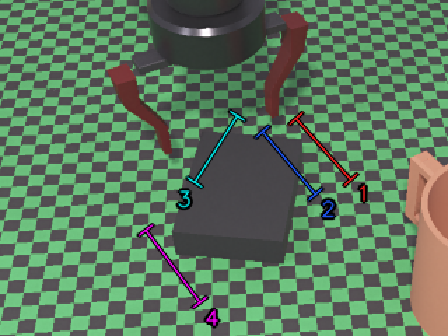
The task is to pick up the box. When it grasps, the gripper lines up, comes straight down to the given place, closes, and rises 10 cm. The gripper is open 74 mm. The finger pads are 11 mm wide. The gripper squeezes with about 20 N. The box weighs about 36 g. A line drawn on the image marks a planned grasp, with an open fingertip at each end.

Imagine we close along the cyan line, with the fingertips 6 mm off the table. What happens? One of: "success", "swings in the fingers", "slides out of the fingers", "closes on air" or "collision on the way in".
collision on the way in
